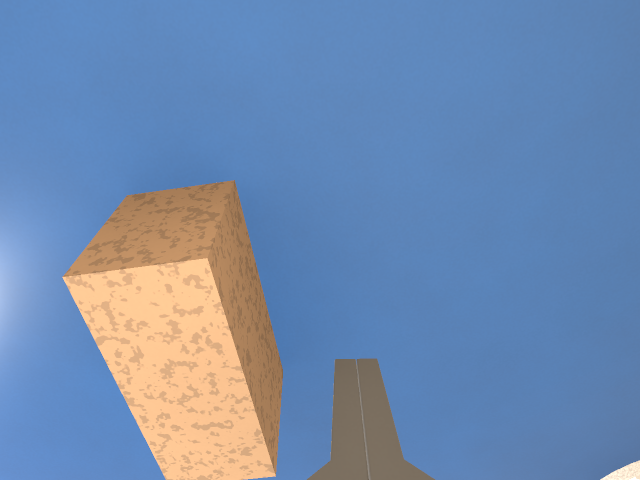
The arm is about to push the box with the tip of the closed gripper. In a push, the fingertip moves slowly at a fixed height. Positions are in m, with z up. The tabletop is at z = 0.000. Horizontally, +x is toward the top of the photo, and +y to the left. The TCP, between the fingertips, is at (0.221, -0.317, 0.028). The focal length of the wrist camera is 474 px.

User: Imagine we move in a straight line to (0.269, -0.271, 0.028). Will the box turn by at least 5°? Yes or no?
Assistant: Yes
